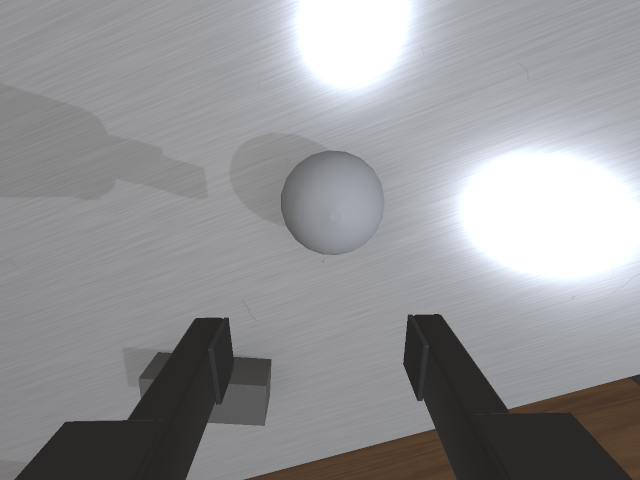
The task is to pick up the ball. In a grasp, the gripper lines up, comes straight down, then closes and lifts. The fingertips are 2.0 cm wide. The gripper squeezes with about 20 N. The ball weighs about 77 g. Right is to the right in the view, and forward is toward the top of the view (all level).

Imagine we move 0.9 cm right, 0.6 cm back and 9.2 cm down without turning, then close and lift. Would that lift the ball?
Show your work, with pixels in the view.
Open fingertips: [284, 256] and [377, 255]
Their height above the table: 3.7 cm
Way in: clear.
The fingers overlap it by 1.6 cm from their tips.
They meet a corner or a slope.
That's too steep for friction to hold.
Answer: No
